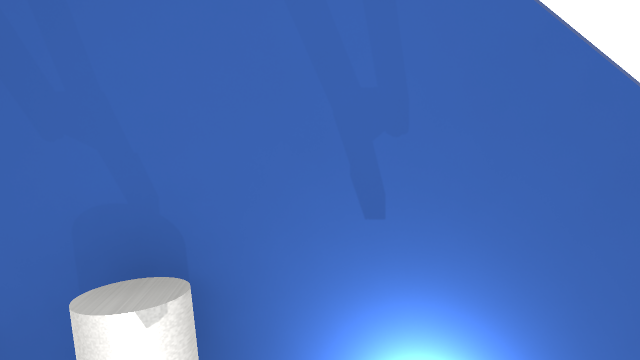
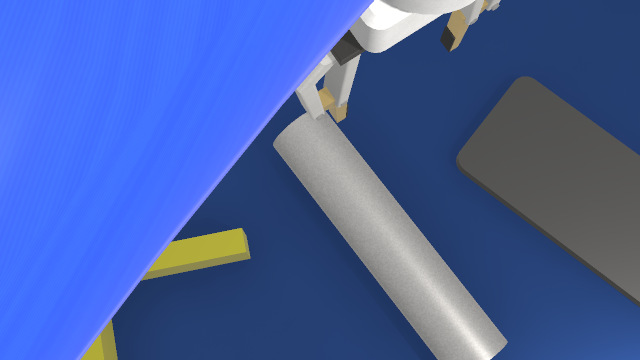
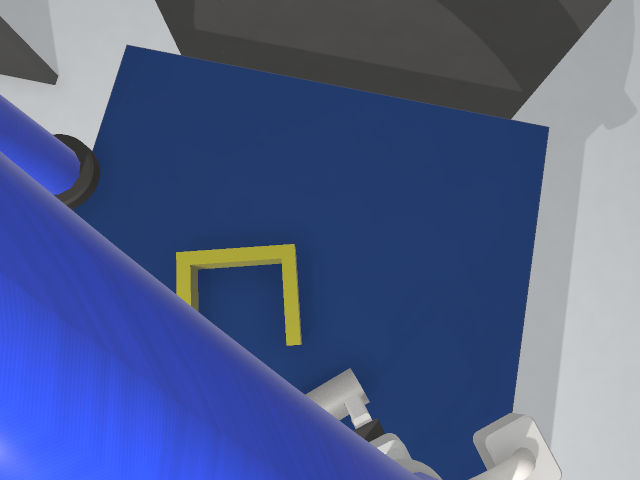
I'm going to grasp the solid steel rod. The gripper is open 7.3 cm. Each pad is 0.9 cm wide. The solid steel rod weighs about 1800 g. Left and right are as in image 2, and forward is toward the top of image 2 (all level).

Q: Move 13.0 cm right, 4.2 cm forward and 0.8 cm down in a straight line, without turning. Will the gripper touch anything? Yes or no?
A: No
